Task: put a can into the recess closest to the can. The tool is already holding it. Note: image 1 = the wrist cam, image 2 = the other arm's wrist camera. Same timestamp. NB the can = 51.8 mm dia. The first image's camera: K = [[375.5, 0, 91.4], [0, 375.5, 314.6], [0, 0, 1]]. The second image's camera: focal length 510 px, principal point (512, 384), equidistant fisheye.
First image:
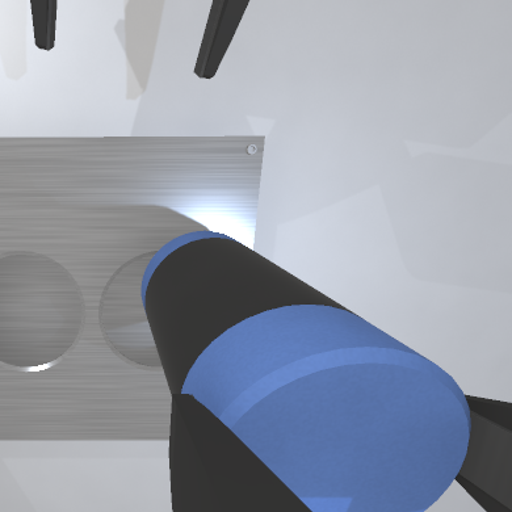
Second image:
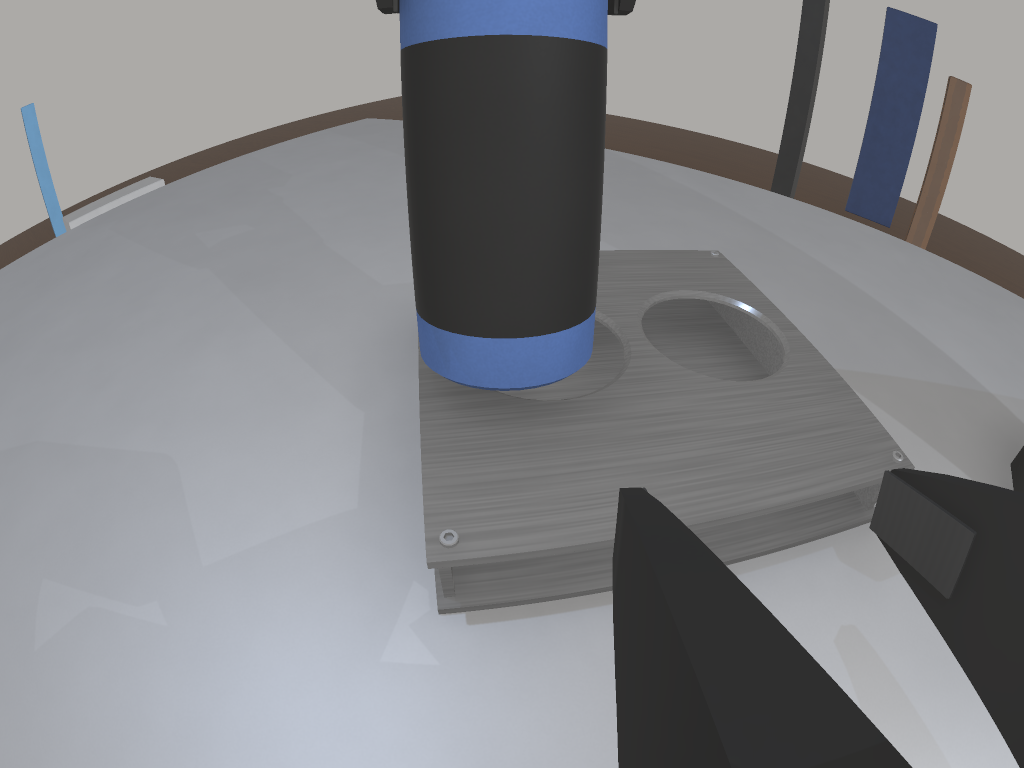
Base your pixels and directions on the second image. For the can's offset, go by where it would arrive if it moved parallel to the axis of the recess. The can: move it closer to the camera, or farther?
Farther
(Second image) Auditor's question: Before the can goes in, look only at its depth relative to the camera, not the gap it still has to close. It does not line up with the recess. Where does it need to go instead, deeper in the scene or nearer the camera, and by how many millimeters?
Deeper in the scene, 17.6 mm
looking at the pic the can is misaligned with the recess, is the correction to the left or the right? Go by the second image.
to the right
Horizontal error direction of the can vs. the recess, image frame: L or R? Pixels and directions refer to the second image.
L
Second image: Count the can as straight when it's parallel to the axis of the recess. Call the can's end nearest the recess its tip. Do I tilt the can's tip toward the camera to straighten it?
No.
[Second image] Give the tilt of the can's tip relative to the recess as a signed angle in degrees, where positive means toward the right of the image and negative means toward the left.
+2°
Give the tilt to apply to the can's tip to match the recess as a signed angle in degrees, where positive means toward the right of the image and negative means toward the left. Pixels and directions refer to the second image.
-2°
